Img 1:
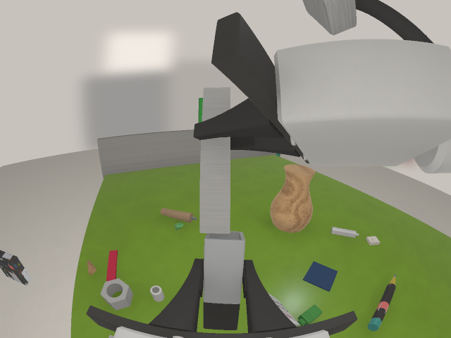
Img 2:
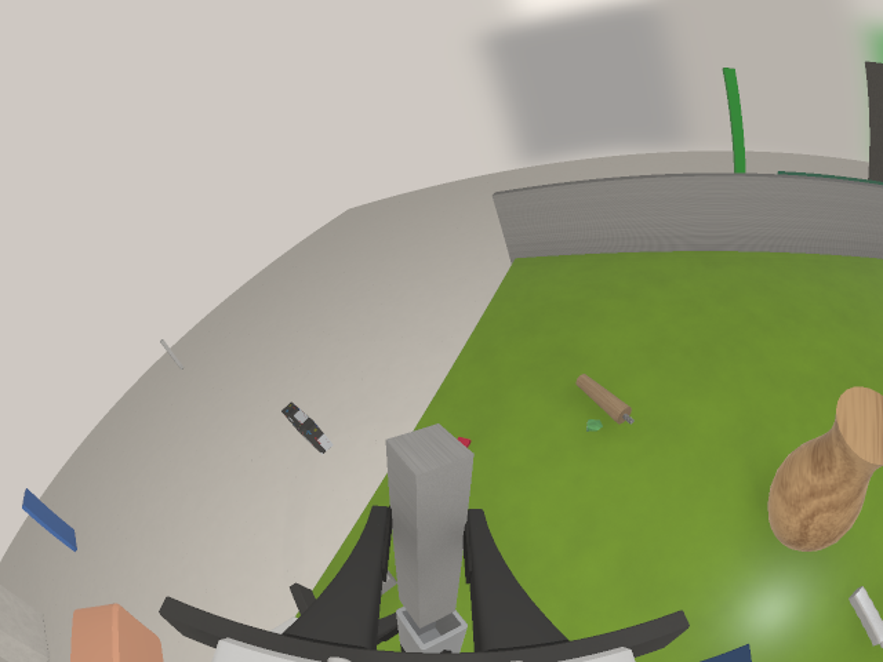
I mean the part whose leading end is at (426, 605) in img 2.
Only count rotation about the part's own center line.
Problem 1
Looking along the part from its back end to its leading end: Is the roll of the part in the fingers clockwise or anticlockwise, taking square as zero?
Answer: Anticlockwise

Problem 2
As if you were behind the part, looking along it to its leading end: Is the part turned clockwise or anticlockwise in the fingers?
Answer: Anticlockwise

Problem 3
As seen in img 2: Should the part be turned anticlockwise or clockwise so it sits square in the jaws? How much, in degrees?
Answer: Clockwise, 32 degrees

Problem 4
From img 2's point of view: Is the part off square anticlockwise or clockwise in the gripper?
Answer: Anticlockwise
